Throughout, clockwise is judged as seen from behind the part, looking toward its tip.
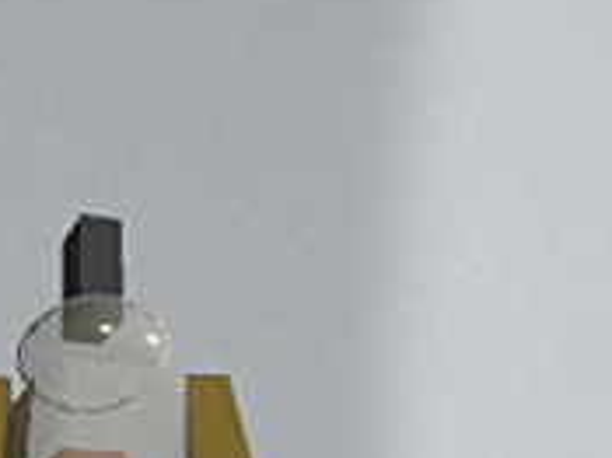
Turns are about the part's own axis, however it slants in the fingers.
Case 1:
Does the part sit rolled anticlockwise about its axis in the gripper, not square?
No

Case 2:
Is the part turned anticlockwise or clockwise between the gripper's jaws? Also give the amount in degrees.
Clockwise, 19 degrees
